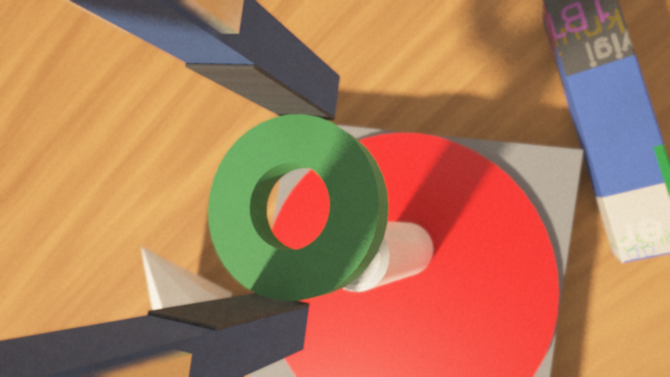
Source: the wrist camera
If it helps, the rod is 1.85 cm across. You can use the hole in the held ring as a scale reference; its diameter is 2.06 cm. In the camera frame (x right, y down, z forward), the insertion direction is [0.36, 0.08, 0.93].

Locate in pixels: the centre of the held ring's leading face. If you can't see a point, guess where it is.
(303, 208)
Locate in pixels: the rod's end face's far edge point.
(325, 255)
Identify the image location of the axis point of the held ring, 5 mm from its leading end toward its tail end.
(295, 207)
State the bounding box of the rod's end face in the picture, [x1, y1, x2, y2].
[325, 226, 380, 284]
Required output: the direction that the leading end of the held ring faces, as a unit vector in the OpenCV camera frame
[0.34, 0.10, 0.93]
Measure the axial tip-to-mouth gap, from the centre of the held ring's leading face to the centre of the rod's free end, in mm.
7.6
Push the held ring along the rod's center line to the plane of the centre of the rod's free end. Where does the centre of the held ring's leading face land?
(315, 209)
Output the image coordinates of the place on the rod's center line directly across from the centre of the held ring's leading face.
(341, 256)
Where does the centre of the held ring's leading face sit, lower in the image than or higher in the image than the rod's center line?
higher
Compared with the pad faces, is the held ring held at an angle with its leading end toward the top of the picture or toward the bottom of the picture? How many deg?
0 deg
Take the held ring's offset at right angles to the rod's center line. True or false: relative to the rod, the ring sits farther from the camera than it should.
True
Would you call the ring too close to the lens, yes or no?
No
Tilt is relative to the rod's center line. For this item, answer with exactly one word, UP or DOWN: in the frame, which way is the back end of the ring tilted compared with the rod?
UP
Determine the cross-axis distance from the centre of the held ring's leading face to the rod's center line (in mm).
15.6
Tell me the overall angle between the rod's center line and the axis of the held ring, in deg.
2
